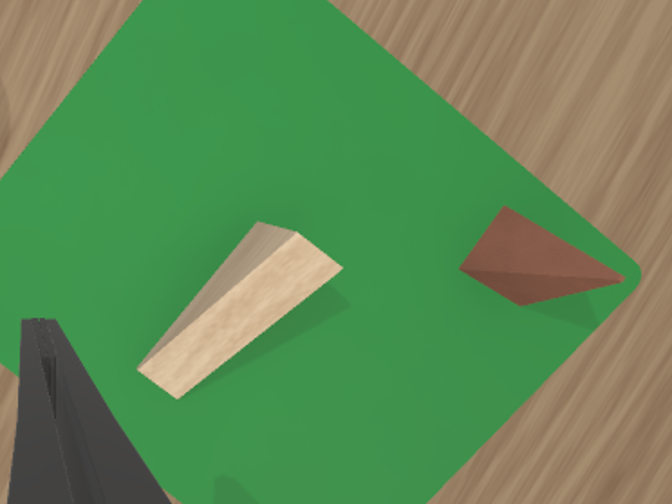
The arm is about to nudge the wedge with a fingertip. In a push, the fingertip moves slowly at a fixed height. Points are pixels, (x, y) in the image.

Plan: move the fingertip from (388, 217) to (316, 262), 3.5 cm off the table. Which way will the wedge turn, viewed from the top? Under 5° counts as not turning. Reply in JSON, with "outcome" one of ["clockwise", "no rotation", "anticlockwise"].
{"outcome": "no rotation"}
